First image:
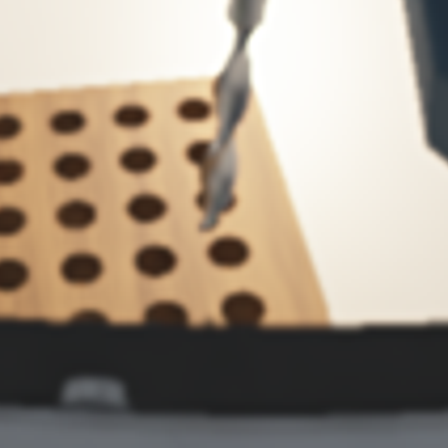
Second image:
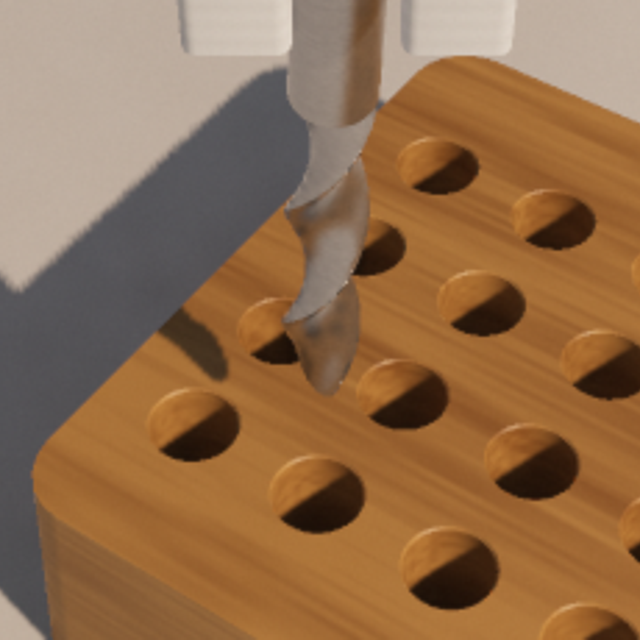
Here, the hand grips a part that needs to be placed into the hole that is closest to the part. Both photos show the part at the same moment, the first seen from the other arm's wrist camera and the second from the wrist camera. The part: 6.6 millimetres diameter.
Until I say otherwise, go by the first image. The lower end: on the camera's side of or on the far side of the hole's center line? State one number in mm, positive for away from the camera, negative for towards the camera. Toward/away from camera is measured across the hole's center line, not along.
-3.2
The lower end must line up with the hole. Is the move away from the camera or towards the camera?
away
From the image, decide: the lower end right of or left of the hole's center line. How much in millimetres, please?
left, 3.3 mm
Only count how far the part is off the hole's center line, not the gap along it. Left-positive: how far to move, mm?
-3.3 mm
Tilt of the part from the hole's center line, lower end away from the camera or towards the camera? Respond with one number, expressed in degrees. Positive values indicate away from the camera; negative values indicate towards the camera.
-11
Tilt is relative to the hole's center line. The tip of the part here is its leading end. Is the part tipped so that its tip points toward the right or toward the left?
Its tip points toward the left.
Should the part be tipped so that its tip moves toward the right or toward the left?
Its tip should move toward the right.
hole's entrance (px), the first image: [228, 252]
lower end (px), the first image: [209, 223]
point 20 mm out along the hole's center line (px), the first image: [230, 173]
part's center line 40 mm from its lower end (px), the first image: [245, 12]
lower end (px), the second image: [318, 362]
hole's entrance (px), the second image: [317, 493]
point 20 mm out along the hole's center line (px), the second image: [315, 330]
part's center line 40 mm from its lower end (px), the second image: [333, 79]
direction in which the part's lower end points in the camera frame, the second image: [-0.04, 0.66, 0.75]
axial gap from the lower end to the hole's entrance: 11.1 mm
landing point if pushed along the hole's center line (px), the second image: [319, 450]
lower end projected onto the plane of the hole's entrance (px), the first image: [210, 265]
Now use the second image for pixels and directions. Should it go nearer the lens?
Yes
